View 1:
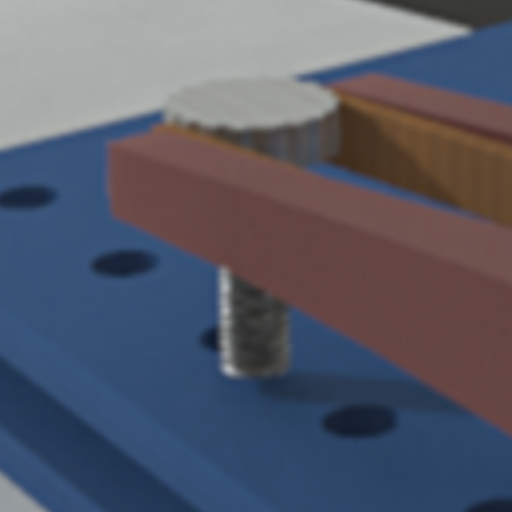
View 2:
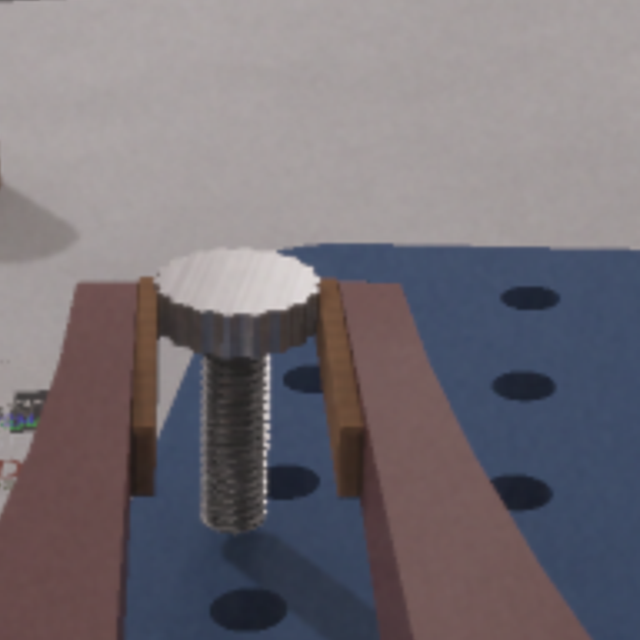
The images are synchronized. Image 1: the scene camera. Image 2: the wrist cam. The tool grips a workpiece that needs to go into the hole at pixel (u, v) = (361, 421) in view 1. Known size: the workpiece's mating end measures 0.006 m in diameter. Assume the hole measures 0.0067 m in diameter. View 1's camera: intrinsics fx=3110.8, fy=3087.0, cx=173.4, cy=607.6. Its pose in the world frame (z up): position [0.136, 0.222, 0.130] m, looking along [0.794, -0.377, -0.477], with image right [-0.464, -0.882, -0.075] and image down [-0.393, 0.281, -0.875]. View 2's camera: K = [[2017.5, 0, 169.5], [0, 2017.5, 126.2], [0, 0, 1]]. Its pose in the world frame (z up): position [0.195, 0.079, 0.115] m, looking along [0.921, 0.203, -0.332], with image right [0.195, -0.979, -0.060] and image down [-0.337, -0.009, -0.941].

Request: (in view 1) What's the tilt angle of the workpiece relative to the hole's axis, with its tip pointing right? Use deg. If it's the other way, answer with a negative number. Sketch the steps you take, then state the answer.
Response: Tip at (256, 366)
20 mm back along its center line: (252, 143)
If it were straight, that would be at (241, 146)
The difference has a component of 11.5 px right
At about 12.14 px/mm, that's 11.5 / 12.14 = 0.9 mm
Its rear end leans asin(0.9 / 20) = 3° that way, so its tip points left
Answer: -3
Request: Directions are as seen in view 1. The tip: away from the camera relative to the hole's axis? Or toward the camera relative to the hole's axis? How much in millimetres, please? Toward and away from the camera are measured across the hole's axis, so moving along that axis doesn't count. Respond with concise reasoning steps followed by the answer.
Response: View 1: tip at (256, 366), hole at (361, 421)
View 2: tip at (233, 519), hole at (248, 609)
Let g be the gap along the axis, d the offset away from view 1's camera, and s the offset to the right in view 1
s ≈ -8.6 mm
In view 1 it looks 5.2 mm out along the axis: 0.9 g + 0.43 d + 0.01 s = 5.2
In view 2 it looks -0.9 mm across the axis (right is positive): 0.63 d + 0.77 s = -0.9
Solving: g = 1.5 mm, d = 9.1 mm
Answer: 9.1 mm away
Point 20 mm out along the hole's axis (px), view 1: (349, 196)
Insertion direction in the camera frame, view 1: [0.07, 0.88, 0.48]
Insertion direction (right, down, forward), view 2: [0.06, 0.94, 0.33]
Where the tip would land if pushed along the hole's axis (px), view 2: (234, 533)
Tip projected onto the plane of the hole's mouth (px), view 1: (257, 383)
